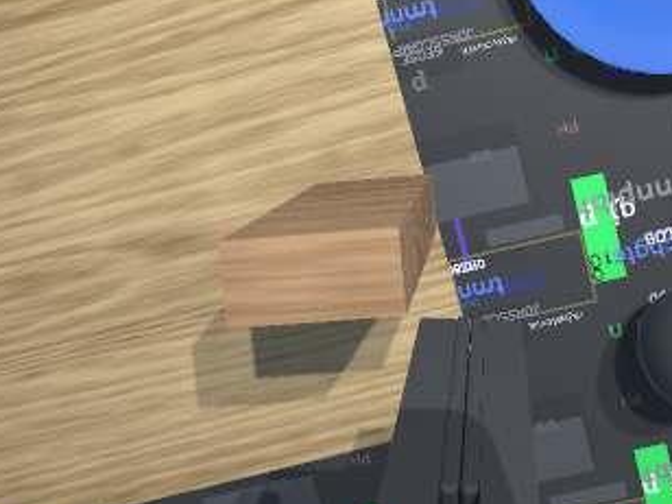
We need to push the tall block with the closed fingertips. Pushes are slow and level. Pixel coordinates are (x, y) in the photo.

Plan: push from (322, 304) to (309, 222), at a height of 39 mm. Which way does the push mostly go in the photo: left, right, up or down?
up

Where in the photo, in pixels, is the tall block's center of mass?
(352, 234)

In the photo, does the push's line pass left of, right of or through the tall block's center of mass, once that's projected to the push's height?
Left of it

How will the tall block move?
It slides, and turns clockwise by about 40° (seen from above).
